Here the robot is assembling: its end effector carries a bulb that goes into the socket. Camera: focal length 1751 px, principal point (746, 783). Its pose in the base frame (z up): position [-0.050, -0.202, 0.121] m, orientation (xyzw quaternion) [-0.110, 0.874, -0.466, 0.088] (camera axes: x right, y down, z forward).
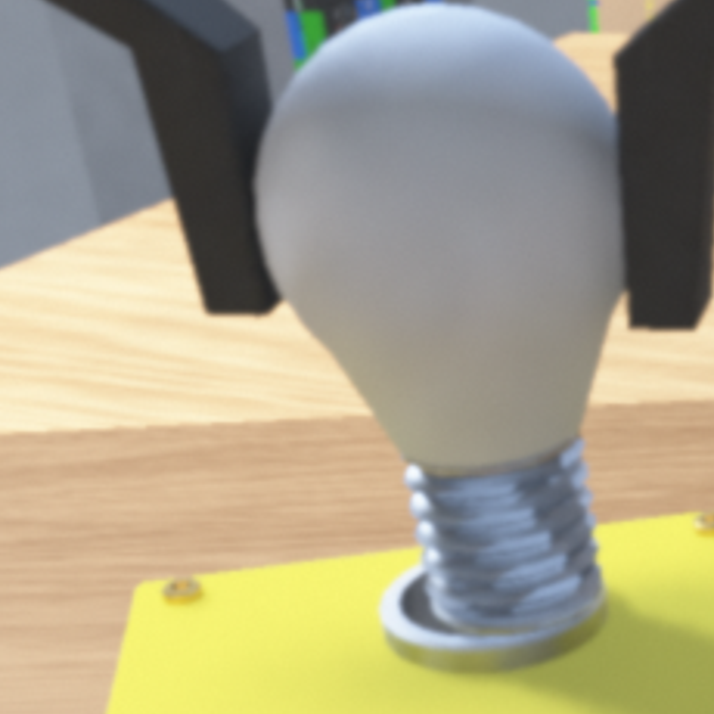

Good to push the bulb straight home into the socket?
Not yet. Move the bulb 2.3 mm left and 3.1 mm farther from the camera. Then guide it straight in.
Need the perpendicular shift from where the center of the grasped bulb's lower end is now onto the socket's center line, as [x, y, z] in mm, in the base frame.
[3.4, -1.8, 0.0]
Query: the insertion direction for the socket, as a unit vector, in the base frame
[0.00, 0.00, -1.00]
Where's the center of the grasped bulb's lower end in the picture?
(518, 598)
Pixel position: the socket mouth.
(493, 591)
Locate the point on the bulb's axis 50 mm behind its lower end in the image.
(422, 41)
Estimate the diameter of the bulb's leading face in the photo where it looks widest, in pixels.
161 px
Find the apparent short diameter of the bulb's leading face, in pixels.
69 px
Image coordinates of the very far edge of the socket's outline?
(488, 551)
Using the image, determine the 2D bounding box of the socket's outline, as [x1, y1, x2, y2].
[398, 549, 587, 637]
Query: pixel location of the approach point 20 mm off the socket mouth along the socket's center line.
(464, 395)
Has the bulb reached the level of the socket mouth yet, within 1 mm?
yes
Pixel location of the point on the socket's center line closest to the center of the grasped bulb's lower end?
(492, 587)
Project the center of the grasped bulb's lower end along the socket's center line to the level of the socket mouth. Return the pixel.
(519, 602)
